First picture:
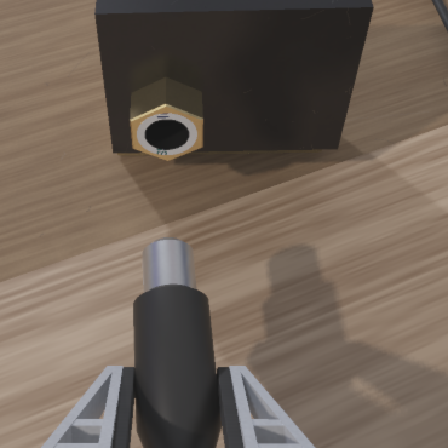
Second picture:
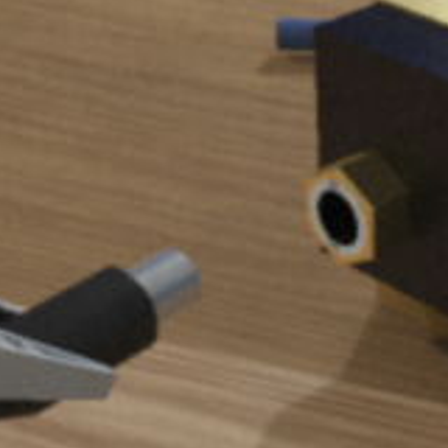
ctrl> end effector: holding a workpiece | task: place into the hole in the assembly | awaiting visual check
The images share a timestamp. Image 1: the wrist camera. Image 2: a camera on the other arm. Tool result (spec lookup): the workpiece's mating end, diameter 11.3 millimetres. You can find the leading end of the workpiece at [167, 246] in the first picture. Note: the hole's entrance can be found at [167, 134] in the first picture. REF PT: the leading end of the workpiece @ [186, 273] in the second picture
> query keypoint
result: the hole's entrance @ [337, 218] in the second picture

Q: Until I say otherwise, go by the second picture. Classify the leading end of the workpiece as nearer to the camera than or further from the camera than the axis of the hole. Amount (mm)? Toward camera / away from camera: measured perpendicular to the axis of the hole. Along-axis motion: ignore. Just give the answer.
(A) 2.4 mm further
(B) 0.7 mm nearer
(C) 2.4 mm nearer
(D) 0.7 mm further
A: C
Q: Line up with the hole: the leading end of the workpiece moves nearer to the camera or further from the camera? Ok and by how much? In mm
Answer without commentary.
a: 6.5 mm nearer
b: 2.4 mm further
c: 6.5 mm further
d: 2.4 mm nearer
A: b
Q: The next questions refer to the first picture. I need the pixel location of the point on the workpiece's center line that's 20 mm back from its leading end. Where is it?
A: [172, 331]
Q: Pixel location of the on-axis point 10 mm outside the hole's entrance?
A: [167, 163]
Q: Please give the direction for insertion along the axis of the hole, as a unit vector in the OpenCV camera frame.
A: [0.01, -0.75, 0.66]
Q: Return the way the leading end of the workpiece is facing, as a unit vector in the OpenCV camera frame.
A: [-0.05, -0.78, 0.63]
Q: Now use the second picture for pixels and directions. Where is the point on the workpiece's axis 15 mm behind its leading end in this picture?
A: [123, 310]
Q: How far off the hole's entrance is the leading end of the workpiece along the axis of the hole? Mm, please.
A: 37.7 mm
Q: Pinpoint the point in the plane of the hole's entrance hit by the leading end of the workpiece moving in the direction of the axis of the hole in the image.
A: [337, 201]
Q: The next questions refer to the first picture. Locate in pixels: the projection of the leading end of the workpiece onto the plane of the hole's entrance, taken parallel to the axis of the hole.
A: [167, 124]
